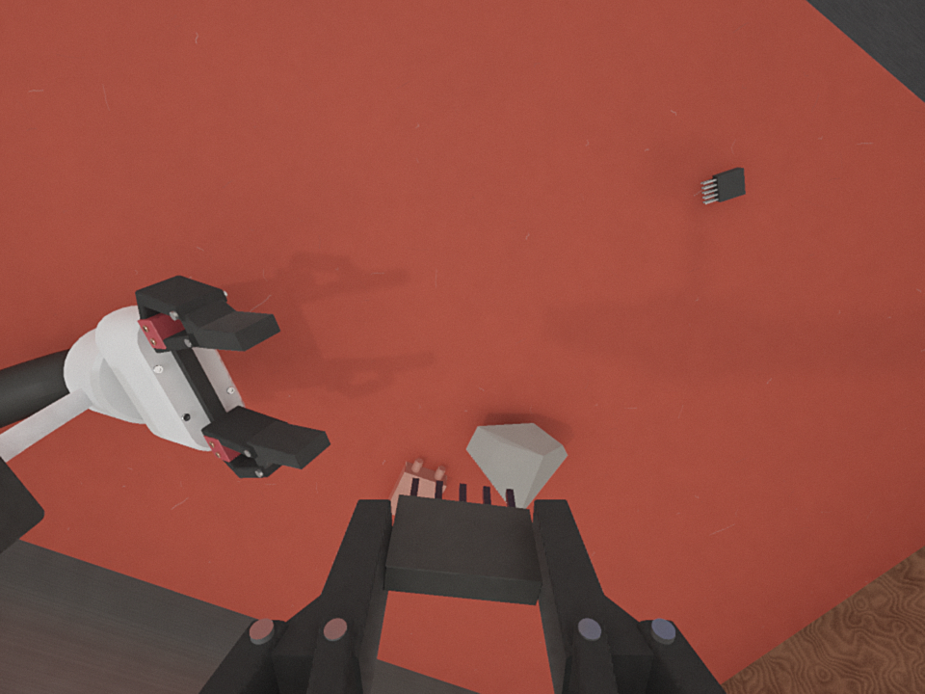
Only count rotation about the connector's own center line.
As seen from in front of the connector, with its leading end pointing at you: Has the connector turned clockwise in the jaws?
no
